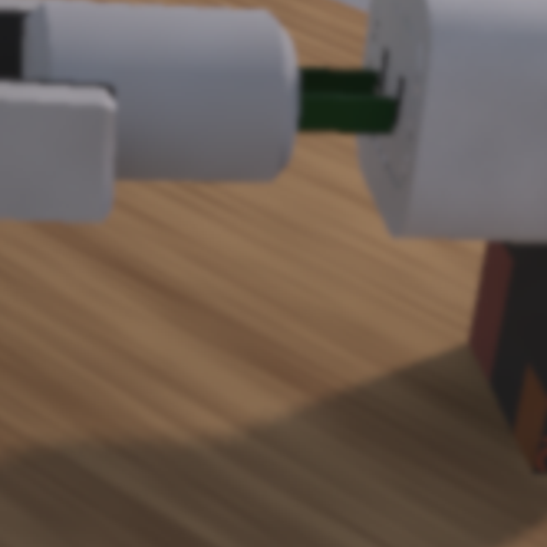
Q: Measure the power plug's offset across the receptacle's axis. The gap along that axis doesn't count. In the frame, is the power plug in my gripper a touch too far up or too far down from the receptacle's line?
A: down
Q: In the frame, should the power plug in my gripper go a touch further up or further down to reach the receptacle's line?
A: up
